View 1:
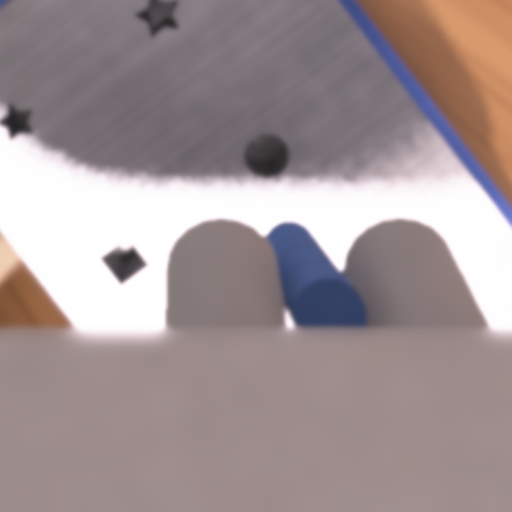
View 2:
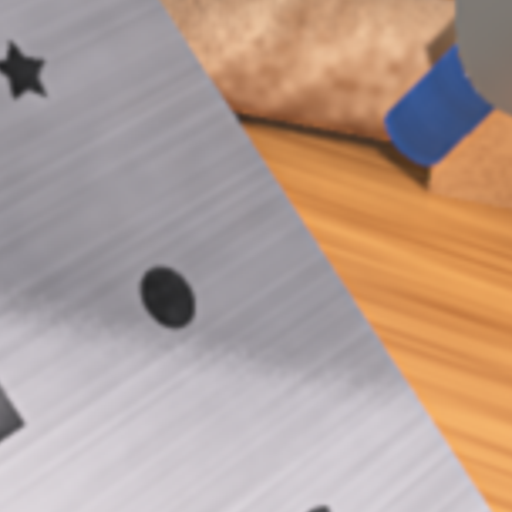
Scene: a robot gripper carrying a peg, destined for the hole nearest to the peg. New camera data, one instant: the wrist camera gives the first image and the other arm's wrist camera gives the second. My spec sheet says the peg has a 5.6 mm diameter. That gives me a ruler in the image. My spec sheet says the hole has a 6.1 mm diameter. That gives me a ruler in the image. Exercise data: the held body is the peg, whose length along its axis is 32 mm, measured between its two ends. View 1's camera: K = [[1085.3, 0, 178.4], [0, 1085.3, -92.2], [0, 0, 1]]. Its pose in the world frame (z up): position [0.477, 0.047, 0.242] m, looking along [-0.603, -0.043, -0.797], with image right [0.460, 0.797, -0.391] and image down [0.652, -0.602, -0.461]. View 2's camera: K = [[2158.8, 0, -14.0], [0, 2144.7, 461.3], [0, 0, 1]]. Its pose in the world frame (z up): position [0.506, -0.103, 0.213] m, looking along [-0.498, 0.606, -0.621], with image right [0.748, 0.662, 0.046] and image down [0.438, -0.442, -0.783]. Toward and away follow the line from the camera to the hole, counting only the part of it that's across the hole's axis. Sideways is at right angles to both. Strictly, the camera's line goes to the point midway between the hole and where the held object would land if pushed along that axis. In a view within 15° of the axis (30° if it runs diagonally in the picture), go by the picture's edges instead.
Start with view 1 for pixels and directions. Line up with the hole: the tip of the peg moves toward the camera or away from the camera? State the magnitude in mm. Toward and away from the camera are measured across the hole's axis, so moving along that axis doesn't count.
Away, 0.1 mm

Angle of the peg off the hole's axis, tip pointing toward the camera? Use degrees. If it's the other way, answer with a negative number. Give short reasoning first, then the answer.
Tip at [289, 247]
30 mm back along its center line: [326, 311]
If it were straight, that would be at [328, 396]
The difference has a component of 78.3 px toward the camera
At about 12.72 px/mm, that's 78.3 / 12.72 = 6.2 mm
Its back end leans asin(6.2 / 30) = 12° that way, so its tip points away from the camera
So: -12

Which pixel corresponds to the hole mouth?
[266, 156]

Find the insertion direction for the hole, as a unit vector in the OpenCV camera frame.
[0.00, -0.07, 1.00]

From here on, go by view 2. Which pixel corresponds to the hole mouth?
[168, 297]

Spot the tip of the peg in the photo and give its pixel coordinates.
[413, 136]

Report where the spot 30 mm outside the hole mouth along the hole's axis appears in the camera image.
[393, 151]

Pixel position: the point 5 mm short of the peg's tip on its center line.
[456, 95]

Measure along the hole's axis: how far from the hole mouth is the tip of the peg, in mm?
32.6 mm

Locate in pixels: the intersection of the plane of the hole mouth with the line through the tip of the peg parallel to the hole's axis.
[166, 296]

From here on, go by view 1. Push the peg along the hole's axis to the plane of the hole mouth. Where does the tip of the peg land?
[265, 155]

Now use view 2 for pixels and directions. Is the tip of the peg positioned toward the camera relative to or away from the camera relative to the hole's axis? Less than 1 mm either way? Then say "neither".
neither
